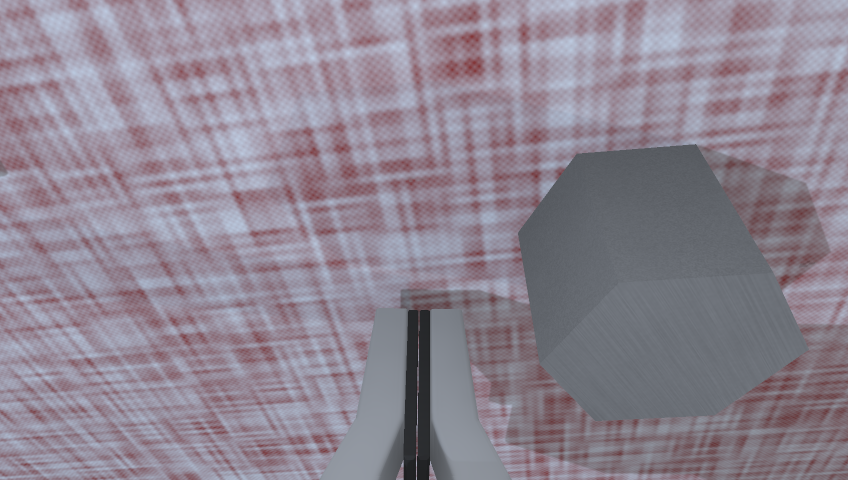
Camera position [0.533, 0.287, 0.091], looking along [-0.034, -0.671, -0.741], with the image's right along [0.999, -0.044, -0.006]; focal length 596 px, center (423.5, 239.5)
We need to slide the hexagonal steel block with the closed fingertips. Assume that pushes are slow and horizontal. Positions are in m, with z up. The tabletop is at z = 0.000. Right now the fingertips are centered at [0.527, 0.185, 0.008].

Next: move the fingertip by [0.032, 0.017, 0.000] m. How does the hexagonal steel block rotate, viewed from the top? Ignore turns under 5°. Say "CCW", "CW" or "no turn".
no turn

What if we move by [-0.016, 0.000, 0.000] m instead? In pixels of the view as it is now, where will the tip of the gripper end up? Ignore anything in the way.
[346, 332]
